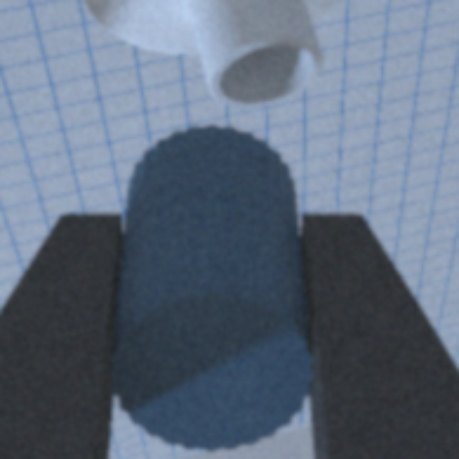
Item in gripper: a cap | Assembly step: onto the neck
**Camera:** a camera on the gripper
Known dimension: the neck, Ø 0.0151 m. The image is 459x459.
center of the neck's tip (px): [266, 74]
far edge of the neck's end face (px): [273, 105]
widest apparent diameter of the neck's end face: 119 px
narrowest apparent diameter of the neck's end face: 64 px
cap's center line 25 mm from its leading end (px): [211, 350]
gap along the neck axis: 12.1 mm
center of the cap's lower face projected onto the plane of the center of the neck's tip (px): [191, 111]
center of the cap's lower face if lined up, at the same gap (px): [292, 158]
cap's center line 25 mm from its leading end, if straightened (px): [262, 403]
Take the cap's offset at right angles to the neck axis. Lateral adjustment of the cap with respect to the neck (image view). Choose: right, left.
Right
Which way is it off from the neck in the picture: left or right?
Left
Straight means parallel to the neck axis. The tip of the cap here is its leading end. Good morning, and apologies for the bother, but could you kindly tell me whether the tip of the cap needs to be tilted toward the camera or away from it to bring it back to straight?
Toward
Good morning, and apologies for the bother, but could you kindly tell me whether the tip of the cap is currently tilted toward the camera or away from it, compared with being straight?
Away
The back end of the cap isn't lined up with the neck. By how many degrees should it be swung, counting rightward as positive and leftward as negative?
+8°
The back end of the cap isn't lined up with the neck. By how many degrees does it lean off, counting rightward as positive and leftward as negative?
-8°
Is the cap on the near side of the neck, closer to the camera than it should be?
No
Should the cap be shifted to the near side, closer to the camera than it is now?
Yes
